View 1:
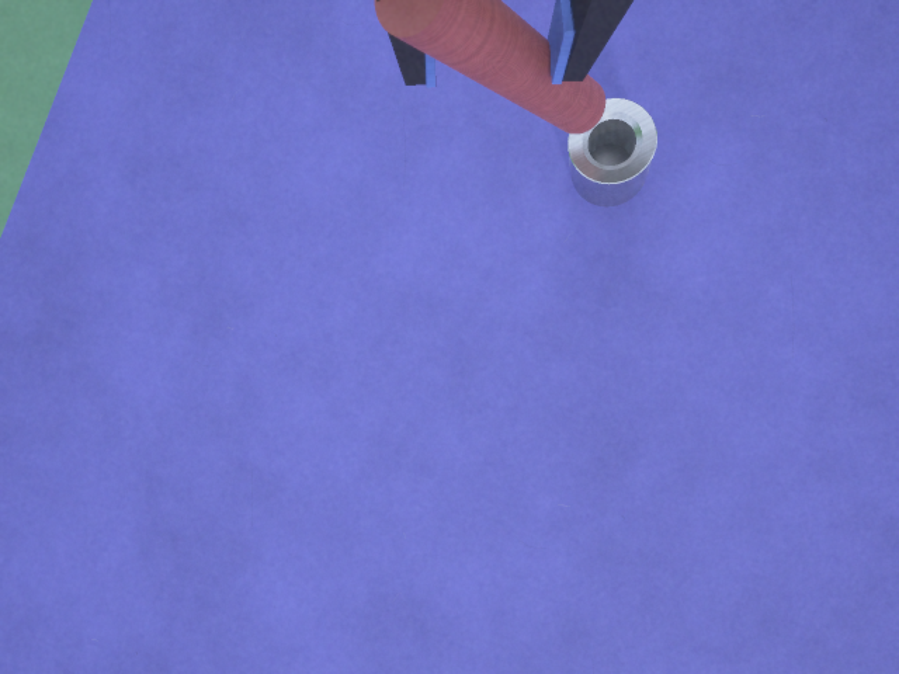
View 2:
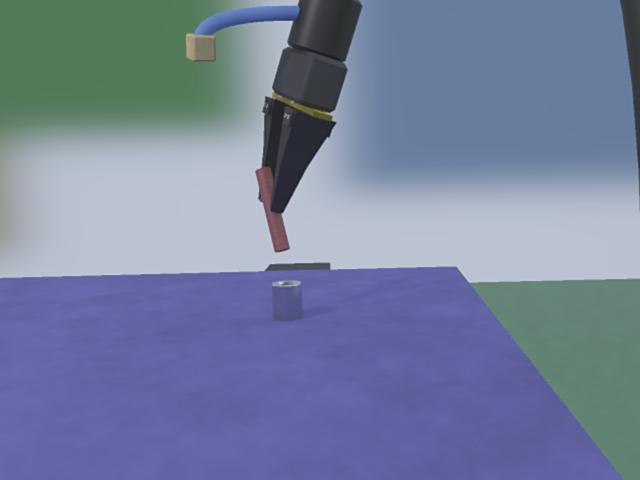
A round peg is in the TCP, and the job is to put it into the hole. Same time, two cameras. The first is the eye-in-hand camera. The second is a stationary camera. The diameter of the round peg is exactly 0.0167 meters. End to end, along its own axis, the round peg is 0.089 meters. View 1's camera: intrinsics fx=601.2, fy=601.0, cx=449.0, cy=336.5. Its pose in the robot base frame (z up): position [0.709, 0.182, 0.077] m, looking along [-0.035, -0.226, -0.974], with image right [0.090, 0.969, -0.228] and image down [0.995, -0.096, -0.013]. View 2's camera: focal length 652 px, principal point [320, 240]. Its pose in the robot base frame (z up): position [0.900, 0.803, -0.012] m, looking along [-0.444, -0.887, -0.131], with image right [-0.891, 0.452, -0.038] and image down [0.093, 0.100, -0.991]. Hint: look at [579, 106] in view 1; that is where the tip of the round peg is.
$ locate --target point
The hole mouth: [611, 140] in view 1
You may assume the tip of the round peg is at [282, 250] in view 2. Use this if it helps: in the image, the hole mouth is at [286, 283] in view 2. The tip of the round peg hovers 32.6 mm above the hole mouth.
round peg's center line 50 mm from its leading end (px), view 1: [505, 55]
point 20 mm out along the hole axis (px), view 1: [614, 120]
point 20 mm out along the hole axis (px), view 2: [285, 264]
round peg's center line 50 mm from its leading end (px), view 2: [271, 204]
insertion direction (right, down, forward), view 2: [0.04, 0.99, 0.13]
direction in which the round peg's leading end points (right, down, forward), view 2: [0.24, 0.96, -0.14]
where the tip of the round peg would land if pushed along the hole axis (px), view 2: [283, 281]
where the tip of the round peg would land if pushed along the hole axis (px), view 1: [580, 141]

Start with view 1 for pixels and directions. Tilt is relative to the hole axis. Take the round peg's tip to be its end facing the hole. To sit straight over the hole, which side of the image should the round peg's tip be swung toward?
Left

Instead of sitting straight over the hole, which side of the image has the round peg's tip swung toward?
Right

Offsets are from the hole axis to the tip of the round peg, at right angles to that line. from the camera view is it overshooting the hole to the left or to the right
to the left

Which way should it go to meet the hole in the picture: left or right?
Right

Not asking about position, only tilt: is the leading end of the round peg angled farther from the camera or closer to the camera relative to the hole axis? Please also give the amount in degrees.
farther, 6°

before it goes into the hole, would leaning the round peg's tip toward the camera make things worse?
no

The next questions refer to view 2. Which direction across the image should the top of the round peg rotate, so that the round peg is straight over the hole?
Right

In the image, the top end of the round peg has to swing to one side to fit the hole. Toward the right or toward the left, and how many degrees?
Toward the right, 11°
